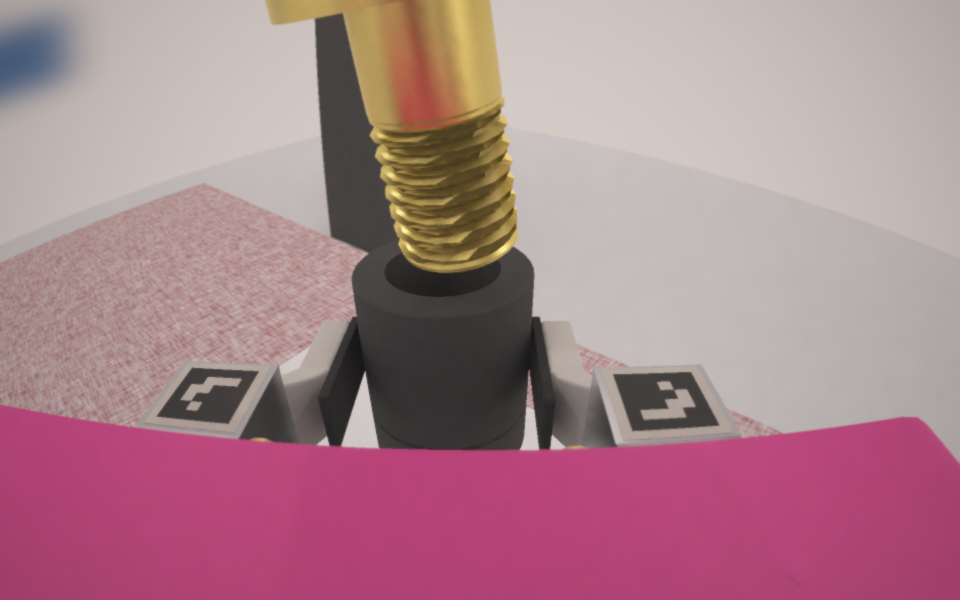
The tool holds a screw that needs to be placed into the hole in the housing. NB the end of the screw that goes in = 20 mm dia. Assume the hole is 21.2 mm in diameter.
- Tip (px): (460, 239)
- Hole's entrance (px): (442, 267)
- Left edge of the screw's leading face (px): (406, 248)
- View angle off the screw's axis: 58 degrees
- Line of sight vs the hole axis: 63 degrees
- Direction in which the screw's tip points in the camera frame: [0.13, 0.77, 0.63]
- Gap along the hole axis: 8.0 mm
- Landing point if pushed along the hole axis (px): (461, 282)
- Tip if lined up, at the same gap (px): (440, 226)
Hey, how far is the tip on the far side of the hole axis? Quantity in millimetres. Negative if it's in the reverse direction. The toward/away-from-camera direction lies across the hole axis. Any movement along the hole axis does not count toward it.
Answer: -5.9
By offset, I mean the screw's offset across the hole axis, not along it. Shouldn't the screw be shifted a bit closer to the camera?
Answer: No
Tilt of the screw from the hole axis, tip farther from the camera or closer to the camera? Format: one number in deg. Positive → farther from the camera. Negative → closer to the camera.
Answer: 8
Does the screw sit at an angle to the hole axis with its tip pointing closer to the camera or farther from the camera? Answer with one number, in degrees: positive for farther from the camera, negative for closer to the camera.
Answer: 8
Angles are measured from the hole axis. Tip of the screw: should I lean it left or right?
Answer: Left.
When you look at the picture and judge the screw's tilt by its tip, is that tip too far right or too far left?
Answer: The tip is too far right.
